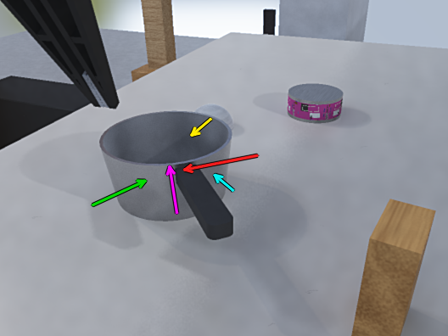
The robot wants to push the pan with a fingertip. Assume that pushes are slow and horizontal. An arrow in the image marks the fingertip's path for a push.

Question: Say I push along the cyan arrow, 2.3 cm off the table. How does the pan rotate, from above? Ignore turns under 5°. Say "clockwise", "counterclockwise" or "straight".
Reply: counterclockwise
